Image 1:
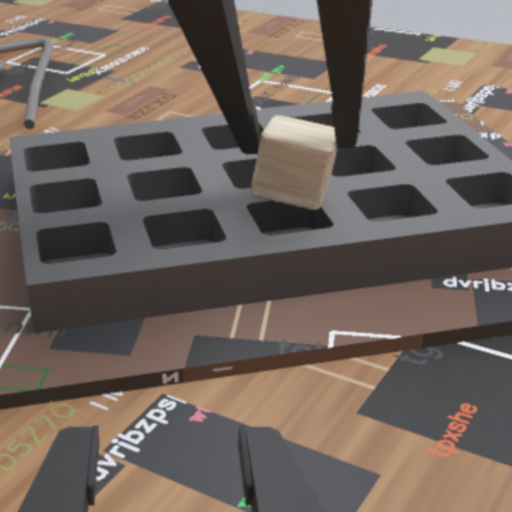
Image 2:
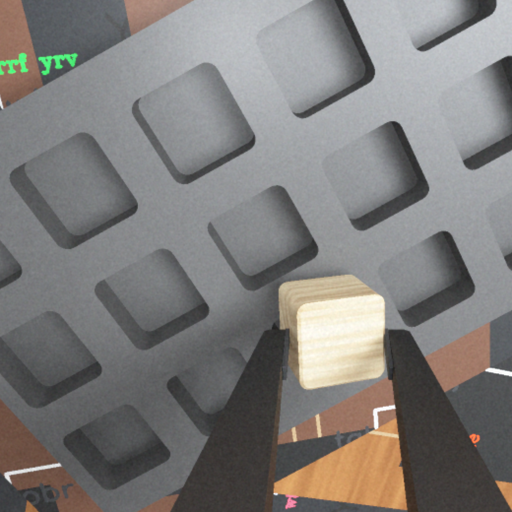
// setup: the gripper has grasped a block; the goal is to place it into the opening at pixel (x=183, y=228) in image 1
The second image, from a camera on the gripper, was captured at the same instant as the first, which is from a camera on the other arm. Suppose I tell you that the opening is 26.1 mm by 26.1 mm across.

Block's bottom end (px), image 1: (289, 191)
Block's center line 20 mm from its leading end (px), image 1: (300, 139)
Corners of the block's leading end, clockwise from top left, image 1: (263, 173), (325, 188), (316, 211), (251, 195)
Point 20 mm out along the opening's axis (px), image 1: (181, 176)
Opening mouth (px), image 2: (219, 393)
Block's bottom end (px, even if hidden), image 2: (318, 316)
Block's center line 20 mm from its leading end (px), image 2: (340, 339)
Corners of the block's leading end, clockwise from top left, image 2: (280, 284), (353, 275), (355, 345), (283, 357)
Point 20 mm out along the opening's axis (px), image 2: (218, 430)
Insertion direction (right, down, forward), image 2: [-0.15, -0.34, 0.93]
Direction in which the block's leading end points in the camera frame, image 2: [-0.31, -0.24, 0.92]
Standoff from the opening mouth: 4.5 mm
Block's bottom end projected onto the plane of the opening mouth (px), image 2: (316, 310)
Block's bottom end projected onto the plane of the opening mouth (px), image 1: (288, 202)
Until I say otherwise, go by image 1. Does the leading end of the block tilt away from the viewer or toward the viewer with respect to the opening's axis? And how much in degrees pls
Toward, 3 degrees
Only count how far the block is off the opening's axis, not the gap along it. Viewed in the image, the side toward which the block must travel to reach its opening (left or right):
Left
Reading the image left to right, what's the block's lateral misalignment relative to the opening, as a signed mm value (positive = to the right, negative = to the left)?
+37.5 mm
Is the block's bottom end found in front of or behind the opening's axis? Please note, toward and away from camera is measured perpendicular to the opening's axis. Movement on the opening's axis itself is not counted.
Behind
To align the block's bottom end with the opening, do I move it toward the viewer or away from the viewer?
Toward
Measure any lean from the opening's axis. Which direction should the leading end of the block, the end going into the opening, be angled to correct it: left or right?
right
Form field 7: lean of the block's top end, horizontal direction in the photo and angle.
Right, 10°
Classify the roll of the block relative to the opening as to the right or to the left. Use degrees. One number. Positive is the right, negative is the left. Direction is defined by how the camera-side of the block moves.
-27
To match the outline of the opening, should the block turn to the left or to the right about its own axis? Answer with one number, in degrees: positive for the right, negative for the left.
27
